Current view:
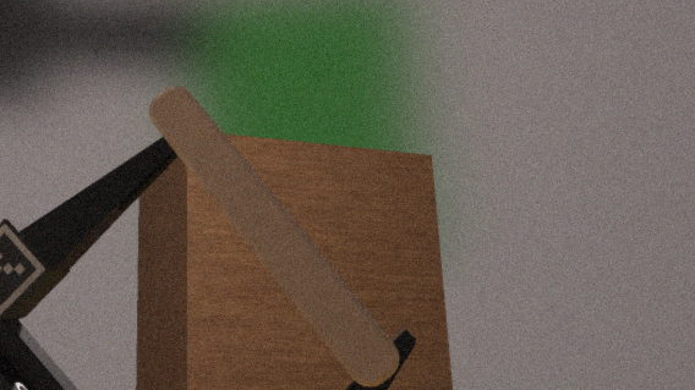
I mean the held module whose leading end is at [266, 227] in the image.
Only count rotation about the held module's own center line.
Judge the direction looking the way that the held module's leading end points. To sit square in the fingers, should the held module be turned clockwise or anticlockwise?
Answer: Clockwise
